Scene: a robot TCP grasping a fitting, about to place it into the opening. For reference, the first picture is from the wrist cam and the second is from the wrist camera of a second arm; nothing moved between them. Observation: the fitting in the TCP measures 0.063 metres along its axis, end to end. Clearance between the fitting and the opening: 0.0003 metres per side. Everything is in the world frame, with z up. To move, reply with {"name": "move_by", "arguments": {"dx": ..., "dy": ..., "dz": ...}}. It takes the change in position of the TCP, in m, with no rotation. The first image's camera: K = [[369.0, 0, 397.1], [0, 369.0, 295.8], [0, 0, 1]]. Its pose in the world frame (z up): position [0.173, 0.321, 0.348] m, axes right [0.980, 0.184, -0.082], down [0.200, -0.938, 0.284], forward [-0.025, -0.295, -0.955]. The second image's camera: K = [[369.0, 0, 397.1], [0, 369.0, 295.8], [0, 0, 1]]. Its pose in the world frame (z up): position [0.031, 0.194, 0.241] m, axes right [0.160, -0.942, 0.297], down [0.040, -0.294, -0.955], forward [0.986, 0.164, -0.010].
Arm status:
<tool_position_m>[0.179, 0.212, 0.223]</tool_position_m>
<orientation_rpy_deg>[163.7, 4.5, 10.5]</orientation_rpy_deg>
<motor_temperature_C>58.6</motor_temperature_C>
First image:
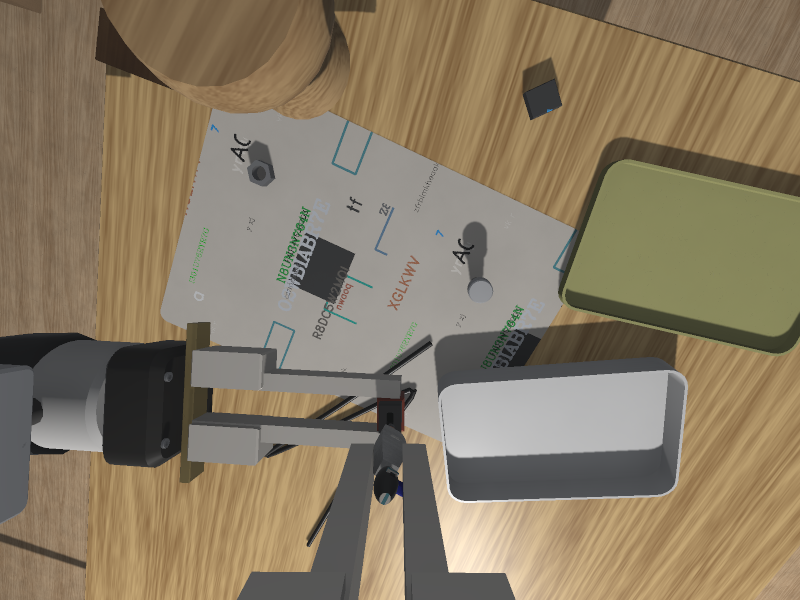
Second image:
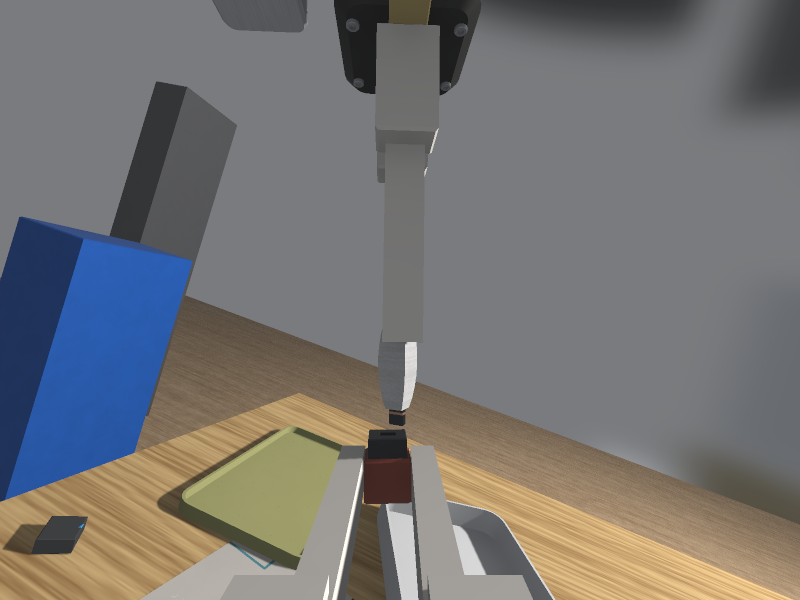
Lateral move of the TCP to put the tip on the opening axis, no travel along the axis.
{"name": "move_by", "arguments": {"dx": -0.001, "dy": 0.004, "dz": -0.001}}
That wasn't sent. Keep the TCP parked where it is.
{"name": "move_by", "arguments": {"dx": 0.000, "dy": 0.000, "dz": 0.000}}
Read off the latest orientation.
[163.7, 4.5, 10.5]
